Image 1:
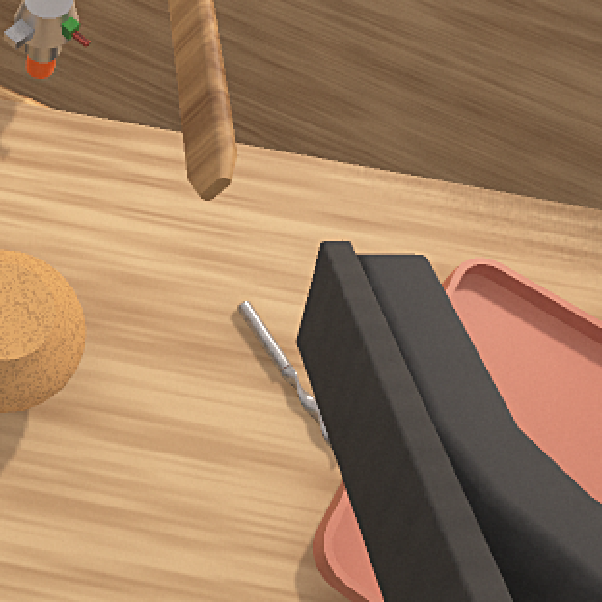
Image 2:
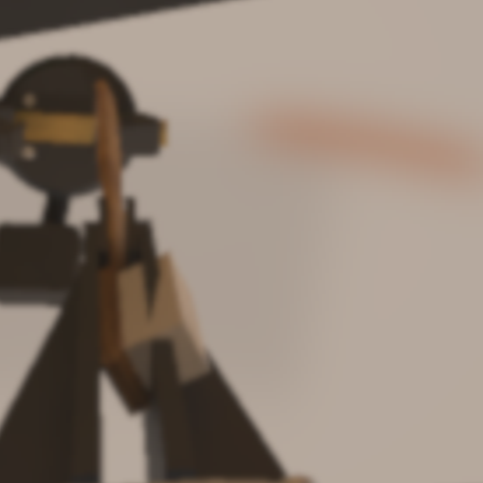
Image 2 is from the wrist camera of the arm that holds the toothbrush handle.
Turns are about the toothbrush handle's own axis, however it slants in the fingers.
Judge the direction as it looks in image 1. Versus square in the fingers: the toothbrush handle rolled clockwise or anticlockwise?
Clockwise
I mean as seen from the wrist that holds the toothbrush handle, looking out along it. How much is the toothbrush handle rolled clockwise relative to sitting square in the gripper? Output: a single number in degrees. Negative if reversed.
-26
